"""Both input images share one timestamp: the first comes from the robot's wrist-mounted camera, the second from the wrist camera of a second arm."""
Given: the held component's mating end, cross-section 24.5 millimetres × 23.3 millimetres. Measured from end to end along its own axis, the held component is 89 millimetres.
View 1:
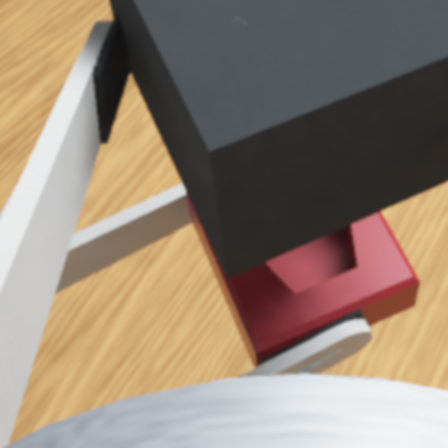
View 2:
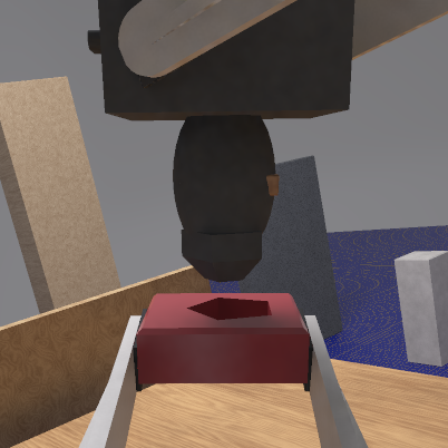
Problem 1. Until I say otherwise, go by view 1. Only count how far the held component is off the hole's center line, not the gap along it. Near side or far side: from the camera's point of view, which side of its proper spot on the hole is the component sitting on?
Far side
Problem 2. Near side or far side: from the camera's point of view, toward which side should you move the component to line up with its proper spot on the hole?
Near side
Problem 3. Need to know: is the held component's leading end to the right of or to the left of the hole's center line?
left
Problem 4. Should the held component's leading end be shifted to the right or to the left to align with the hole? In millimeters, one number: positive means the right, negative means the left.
2.0
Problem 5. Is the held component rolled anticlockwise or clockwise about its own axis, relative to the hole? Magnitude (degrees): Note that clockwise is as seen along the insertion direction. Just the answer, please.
2° anticlockwise
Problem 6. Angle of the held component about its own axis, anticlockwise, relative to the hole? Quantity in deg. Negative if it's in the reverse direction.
2
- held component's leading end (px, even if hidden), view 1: (299, 216)
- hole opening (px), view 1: (307, 241)
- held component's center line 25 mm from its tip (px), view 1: (298, 161)
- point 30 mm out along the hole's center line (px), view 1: (308, 179)
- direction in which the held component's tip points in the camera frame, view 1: [-0.01, 0.62, 0.79]
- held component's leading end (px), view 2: (225, 278)
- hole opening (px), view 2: (232, 308)
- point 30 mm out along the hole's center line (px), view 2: (232, 209)
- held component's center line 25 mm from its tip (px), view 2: (224, 193)
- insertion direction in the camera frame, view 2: [0.01, 0.95, 0.30]
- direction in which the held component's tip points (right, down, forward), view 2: [0.01, 0.95, 0.30]
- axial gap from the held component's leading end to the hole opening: 9.7 mm
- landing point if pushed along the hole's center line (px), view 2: (225, 309)
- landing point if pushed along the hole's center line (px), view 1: (299, 235)
